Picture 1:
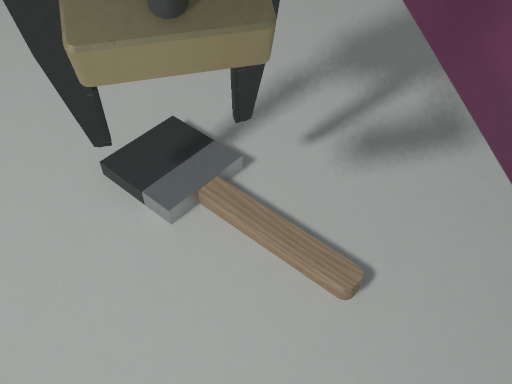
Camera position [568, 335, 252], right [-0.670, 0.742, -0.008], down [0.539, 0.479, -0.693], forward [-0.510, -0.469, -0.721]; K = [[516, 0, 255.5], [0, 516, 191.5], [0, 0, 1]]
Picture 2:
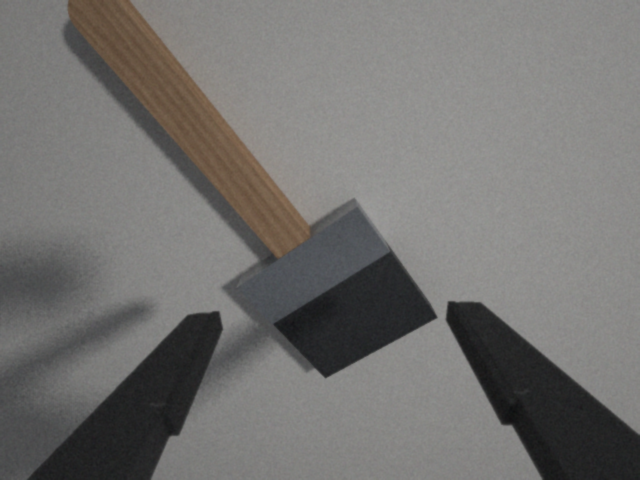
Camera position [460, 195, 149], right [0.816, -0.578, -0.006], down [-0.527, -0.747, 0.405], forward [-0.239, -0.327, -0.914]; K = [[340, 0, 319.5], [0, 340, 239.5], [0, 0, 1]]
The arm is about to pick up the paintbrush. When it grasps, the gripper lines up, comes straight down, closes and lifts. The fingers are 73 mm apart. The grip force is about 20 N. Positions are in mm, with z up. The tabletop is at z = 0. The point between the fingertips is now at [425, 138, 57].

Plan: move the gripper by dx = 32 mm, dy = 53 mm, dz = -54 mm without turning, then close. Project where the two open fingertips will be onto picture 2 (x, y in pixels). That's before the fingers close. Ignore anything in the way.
[228, 109] and [411, 99]

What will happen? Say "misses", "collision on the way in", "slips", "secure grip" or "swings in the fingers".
collision on the way in

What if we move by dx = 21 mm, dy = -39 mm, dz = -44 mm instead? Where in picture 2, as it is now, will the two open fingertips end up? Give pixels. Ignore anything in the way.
[335, 295] and [493, 288]

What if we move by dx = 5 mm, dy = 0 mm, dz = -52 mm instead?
[260, 244] and [417, 237]
